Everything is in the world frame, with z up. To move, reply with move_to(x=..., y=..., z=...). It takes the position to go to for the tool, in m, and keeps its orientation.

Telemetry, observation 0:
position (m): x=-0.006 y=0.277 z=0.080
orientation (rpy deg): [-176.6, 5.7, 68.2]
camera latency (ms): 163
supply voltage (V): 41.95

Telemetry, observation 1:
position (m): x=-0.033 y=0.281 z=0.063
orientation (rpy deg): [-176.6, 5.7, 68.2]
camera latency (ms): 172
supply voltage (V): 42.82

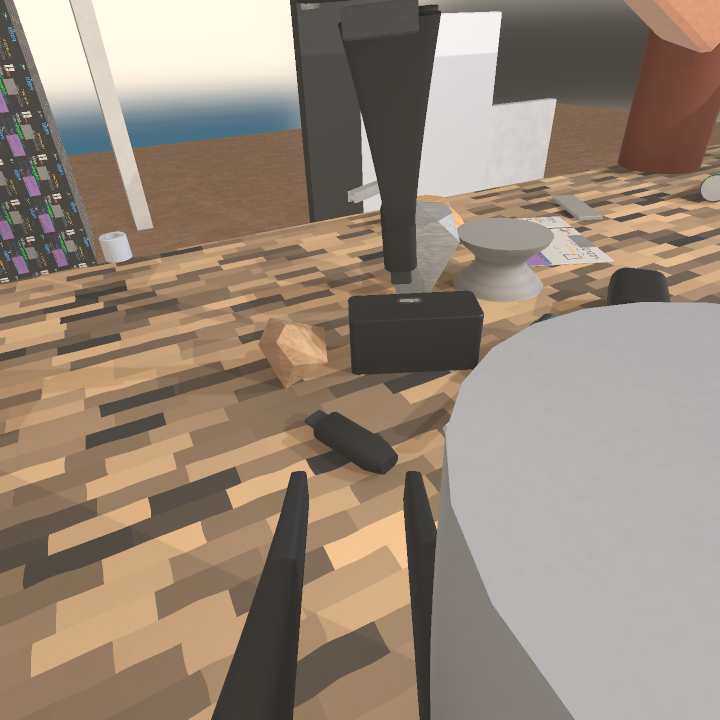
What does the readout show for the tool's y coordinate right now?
0.281
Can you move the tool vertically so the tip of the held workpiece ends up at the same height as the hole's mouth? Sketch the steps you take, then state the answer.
Now at x=-0.033 y=0.281 z=0.063
Move by x=0.000 y=0.000 z=-0.011
x: -0.033 + 0.000 = -0.033
y: 0.281 + 0.000 = 0.281
z: 0.063 - 0.011 = 0.052
Final answer: move_to(x=-0.033, y=0.281, z=0.052)
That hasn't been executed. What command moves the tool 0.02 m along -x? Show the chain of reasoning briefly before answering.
Now at x=-0.033 y=0.281 z=0.063
Move by x=-0.020 y=0.000 z=0.000
x: -0.033 - 0.020 = -0.053
y: 0.281 + 0.000 = 0.281
z: 0.063 + 0.000 = 0.063
Final answer: move_to(x=-0.053, y=0.281, z=0.063)
